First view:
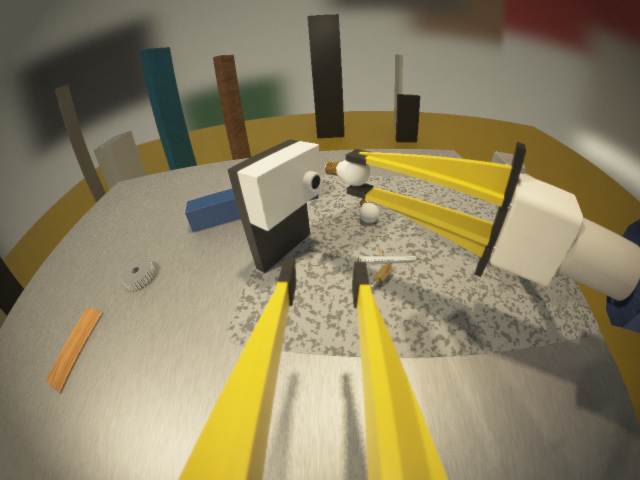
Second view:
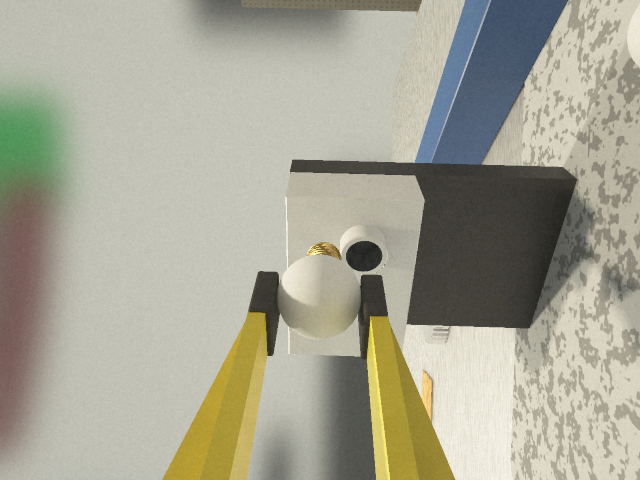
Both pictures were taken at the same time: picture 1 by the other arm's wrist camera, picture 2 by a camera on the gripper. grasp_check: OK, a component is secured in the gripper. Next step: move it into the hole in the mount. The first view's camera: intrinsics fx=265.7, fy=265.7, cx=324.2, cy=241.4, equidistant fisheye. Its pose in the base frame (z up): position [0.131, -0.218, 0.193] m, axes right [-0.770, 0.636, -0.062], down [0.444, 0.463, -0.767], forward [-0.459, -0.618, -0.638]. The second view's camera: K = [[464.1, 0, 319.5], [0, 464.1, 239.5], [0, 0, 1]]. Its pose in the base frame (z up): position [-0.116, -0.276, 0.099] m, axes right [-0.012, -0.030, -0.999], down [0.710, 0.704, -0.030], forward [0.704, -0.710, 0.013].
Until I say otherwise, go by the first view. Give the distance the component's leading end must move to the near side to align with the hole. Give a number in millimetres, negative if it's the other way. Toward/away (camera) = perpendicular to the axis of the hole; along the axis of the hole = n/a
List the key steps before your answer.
The first view: leading end at (327, 167), hole at (315, 182)
The second view: leading end at (324, 257), hole at (364, 256)
Let g be the gap along the axis, d the offset away from the first view's camera, and s the offset downward in the first view
s ≈ -15.2 mm
In the first view it looks 6.4 mm out along the axis: 0.82 g + 0.57 d + 0.02 s = 6.4
In the second view it looks -1.1 mm out along the axis: 0.53 g - 0.65 d + 0.54 s = -1.1
Solving: g = 10.1 mm, d = -2.7 mm
Final answer: -2.7

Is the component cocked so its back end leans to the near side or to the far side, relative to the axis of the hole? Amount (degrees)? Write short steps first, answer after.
Leading end at (327, 167)
30 mm back along its center line: (360, 172)
If it were straight, that would be at (358, 174)
The difference has a component of 1.4 px to the far side
At about 0.55 px/mm, that's 1.4 / 0.55 = 2.5 mm
Its back end leans asin(2.5 / 30) = 5° that way, so its leading end points to the near side
Final answer: 5 degrees to the far side

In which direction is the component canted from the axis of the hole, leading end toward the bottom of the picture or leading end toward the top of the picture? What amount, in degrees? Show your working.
Leading end at (327, 167)
30 mm back along its center line: (360, 172)
If it were straight, that would be at (358, 174)
The difference has a component of 3.5 px toward the top of the picture
At about 1.22 px/mm, that's 3.5 / 1.22 = 2.9 mm
Its back end leans asin(2.9 / 30) = 6° that way, so its leading end points toward the bottom of the picture
Final answer: 6 degrees down

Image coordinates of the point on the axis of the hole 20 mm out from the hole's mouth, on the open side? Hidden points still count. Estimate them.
(334, 187)

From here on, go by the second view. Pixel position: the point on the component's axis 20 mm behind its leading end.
(320, 285)

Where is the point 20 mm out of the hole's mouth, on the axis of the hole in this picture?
(367, 289)

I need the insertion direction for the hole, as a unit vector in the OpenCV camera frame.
[0.03, -0.50, 0.87]

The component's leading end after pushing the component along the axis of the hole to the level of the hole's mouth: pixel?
(324, 242)

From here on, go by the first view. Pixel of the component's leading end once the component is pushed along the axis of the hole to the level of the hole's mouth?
(318, 165)

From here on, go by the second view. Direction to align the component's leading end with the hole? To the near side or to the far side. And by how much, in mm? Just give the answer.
6.6 mm to the far side

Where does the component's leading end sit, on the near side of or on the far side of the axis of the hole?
Near side
